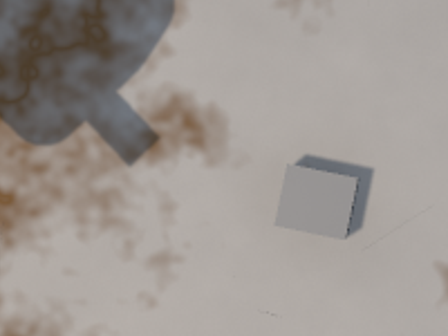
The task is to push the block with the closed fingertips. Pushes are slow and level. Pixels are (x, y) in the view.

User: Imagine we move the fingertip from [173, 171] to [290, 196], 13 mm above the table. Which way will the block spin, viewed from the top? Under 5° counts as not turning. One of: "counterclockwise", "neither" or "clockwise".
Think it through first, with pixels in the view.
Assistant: In the view, it goes mostly right.
The center of mass is at [318, 201].
The push's line passes through the center of mass.
Pushing right, through the center of mass, slides it with almost no turn.
Answer: neither
